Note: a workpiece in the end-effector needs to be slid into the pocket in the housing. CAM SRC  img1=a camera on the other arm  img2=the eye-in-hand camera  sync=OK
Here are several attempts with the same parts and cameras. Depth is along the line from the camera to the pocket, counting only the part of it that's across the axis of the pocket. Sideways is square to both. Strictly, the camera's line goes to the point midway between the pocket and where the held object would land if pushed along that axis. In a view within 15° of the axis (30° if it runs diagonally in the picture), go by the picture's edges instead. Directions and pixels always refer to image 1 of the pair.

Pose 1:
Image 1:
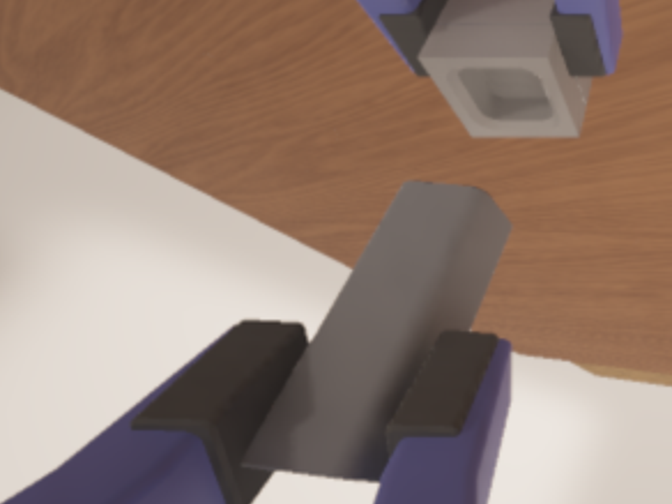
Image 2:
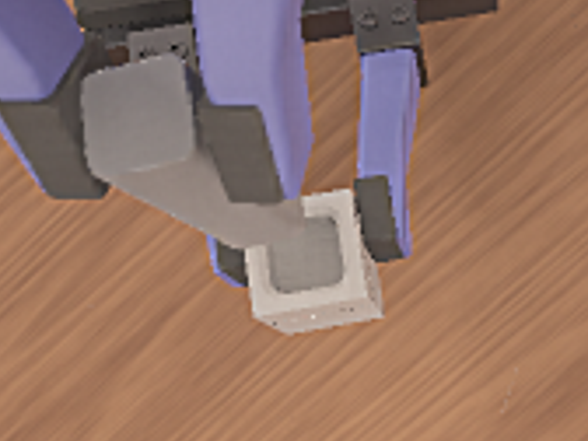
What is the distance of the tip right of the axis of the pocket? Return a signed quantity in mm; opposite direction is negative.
-1.4
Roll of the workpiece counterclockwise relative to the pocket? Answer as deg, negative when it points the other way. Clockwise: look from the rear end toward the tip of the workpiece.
0
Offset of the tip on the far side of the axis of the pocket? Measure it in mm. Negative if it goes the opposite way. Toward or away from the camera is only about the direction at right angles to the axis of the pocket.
-2.0
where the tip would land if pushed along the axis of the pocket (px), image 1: (501, 94)

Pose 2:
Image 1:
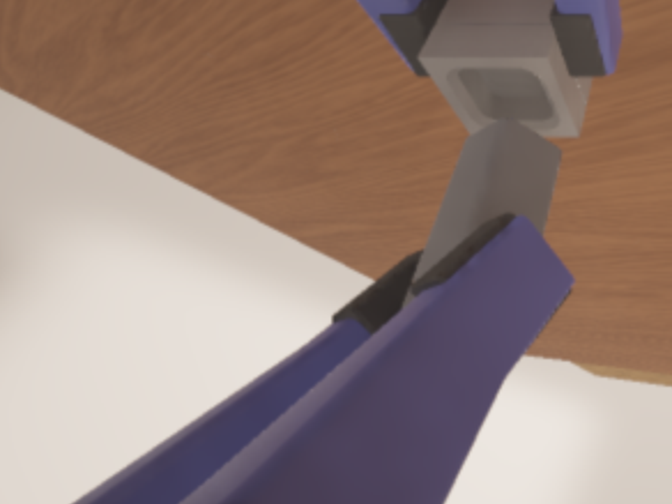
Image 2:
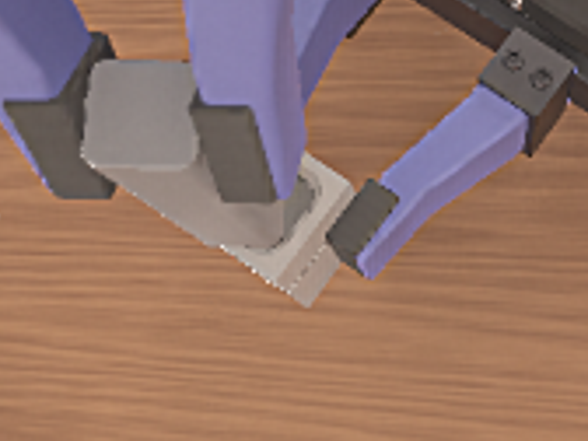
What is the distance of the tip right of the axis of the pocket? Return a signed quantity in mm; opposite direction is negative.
+4.9
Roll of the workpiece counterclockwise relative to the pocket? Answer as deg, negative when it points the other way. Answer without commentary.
+33
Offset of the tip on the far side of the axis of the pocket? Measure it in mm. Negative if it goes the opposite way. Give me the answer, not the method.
+2.7
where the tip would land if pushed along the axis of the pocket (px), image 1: (525, 114)

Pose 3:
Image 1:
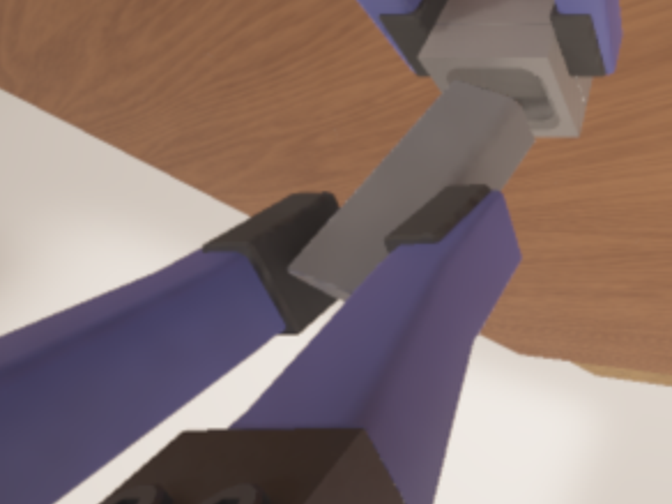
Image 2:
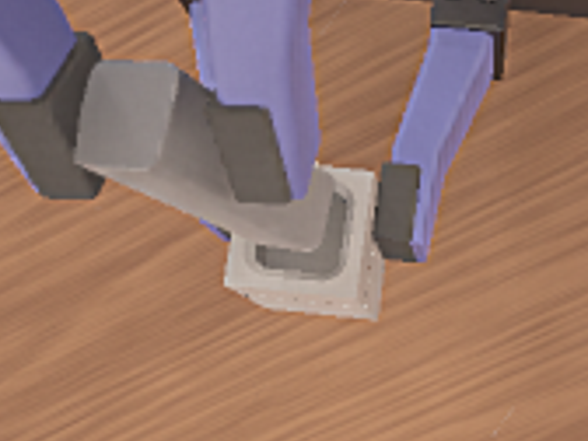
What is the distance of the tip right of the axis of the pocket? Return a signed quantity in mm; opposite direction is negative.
-1.2
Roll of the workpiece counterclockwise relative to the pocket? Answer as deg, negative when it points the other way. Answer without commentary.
-5
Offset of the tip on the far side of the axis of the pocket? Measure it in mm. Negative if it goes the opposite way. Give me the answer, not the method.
-2.0
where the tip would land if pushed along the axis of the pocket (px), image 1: (502, 94)

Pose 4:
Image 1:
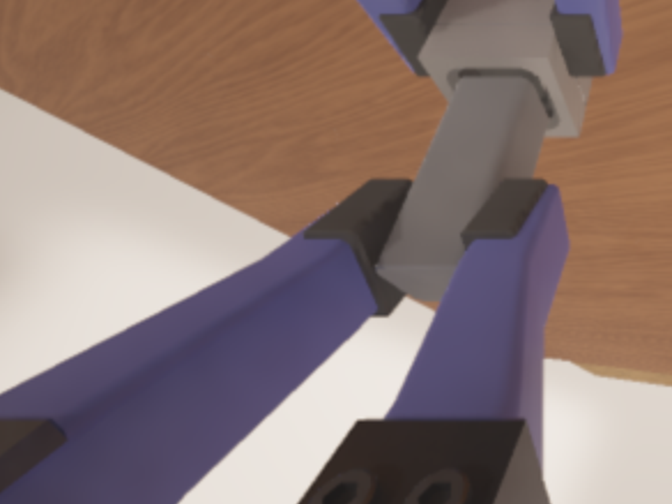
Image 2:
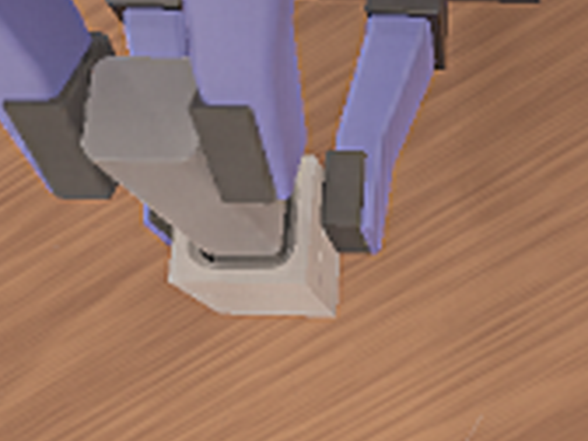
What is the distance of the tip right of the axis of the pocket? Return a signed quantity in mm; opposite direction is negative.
0.0
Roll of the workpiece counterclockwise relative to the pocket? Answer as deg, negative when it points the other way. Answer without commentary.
0
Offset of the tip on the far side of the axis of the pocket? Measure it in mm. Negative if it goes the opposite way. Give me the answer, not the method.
-0.2
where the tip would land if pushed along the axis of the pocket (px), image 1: (506, 100)

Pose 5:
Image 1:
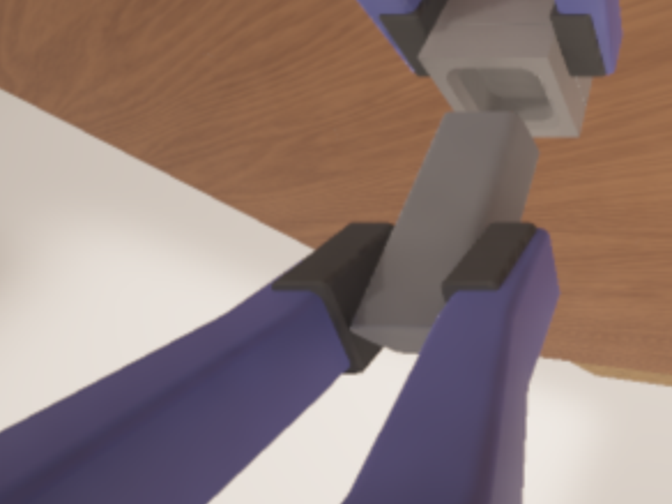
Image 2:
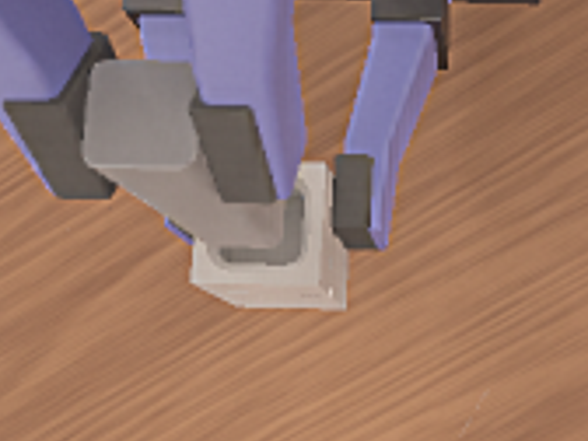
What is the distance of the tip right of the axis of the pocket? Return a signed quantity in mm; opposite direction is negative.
0.0
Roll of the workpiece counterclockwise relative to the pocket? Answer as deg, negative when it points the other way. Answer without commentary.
0
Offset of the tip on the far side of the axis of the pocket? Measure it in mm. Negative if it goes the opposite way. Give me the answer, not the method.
0.0
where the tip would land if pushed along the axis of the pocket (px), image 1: (506, 101)
